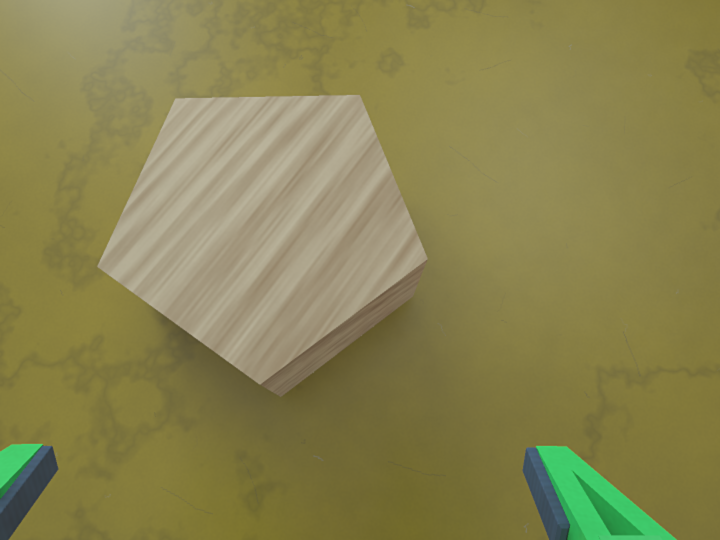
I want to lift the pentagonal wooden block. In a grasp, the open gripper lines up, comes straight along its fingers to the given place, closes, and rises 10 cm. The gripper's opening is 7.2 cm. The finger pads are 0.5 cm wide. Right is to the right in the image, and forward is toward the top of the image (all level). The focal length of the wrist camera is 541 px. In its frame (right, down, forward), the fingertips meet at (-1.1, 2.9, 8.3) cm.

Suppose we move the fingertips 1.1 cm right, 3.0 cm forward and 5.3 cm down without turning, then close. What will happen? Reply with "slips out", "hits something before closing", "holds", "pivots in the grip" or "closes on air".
hits something before closing

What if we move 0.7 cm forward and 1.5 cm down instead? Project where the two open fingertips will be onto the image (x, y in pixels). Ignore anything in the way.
(106, 414) and (495, 415)

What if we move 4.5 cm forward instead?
(99, 190) and (500, 193)

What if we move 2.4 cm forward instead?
(80, 307) and (510, 309)

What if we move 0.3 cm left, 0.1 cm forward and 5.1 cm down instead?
(155, 446) and (450, 447)

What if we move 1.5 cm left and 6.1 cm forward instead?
(30, 113) and (413, 116)

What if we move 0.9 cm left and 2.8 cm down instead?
(85, 452) and (440, 454)

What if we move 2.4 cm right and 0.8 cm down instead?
(227, 455) and (652, 456)

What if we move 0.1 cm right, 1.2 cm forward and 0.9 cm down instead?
(103, 381) and (509, 383)
